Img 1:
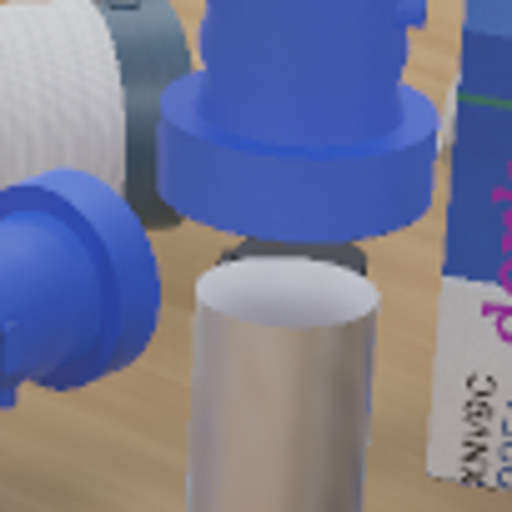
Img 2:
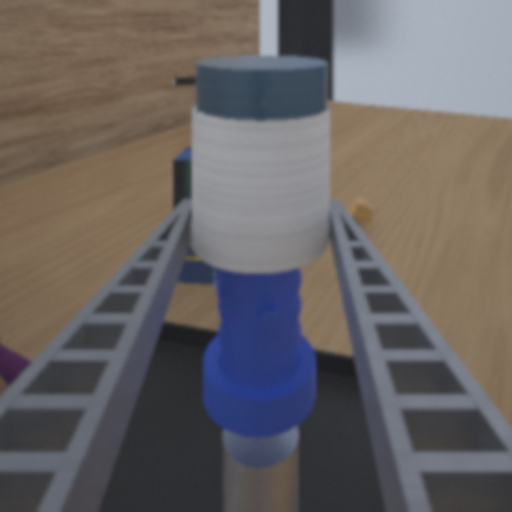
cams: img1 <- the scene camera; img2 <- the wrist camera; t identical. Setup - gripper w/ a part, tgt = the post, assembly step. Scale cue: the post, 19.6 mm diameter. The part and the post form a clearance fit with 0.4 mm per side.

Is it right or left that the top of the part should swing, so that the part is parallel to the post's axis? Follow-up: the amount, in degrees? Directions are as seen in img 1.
0 deg
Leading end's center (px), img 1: (294, 192)
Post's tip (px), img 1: (287, 292)
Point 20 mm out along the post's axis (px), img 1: (298, 105)
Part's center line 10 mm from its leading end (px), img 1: (300, 97)
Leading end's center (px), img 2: (259, 390)
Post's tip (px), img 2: (260, 433)
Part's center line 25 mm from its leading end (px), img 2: (260, 293)
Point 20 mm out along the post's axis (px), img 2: (260, 355)
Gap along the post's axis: 10.8 mm
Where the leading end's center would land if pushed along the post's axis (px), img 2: (259, 432)
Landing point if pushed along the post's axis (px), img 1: (288, 291)
